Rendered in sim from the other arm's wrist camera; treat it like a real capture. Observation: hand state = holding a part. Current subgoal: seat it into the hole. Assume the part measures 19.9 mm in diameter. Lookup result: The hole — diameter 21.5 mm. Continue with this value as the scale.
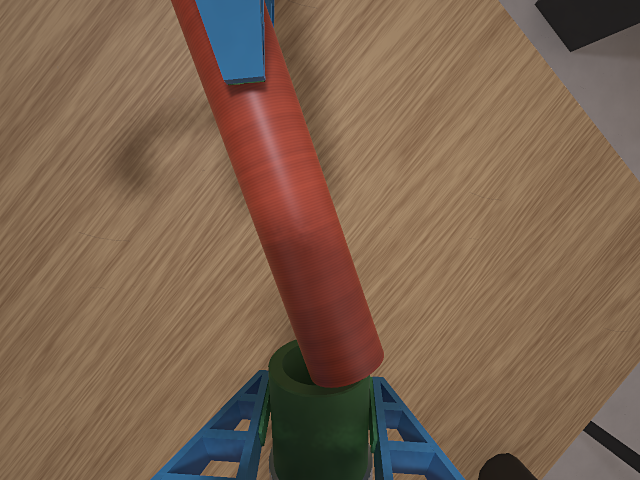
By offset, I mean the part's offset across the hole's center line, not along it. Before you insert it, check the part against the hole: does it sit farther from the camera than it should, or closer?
Closer
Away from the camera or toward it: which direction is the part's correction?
Away from the camera.
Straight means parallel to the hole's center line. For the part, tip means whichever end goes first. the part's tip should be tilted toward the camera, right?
no
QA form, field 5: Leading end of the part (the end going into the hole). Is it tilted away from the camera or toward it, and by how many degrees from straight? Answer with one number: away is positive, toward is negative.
-6°
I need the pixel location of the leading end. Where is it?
(346, 363)
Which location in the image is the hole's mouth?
(319, 361)
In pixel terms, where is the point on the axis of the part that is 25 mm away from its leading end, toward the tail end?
(315, 273)
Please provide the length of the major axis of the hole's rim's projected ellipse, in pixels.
74
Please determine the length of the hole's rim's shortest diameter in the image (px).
44
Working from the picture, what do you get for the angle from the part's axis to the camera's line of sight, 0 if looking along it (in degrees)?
63
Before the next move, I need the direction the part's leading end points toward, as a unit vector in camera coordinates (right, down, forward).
[0.33, 0.94, 0.11]
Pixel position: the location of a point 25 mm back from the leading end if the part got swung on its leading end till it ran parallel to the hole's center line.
(347, 271)
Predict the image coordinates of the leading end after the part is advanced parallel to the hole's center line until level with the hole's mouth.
(346, 381)
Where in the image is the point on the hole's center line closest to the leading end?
(318, 344)
